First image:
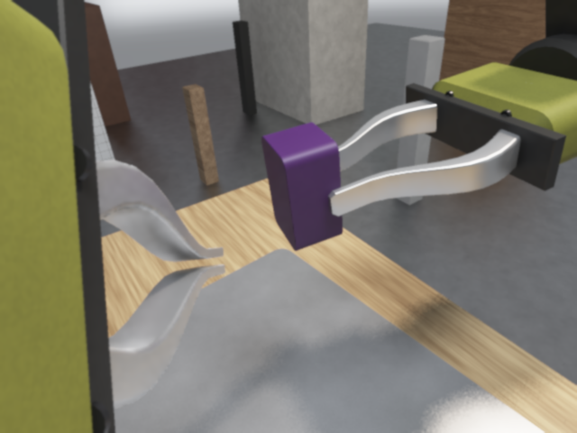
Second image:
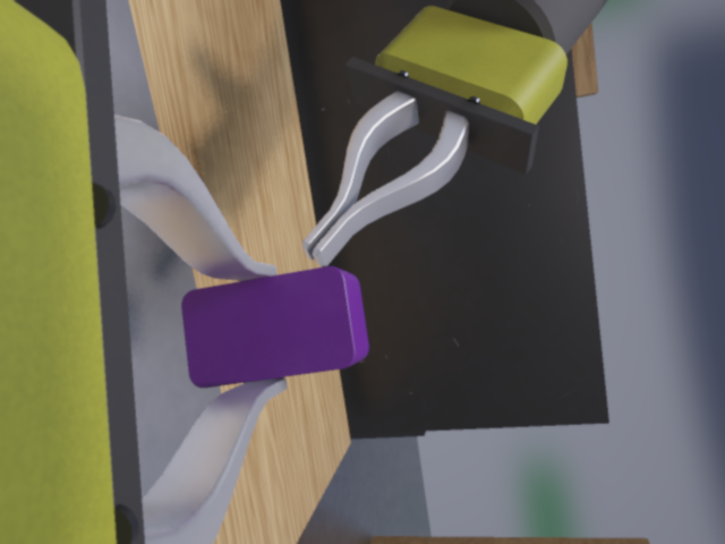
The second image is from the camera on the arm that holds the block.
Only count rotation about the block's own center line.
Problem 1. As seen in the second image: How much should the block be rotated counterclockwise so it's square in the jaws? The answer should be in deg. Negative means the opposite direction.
-3

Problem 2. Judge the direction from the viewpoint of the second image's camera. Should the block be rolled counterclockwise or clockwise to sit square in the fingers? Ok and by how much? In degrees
Clockwise, 3°

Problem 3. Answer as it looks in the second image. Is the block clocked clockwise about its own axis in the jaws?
No

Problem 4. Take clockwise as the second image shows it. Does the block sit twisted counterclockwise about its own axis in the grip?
Yes
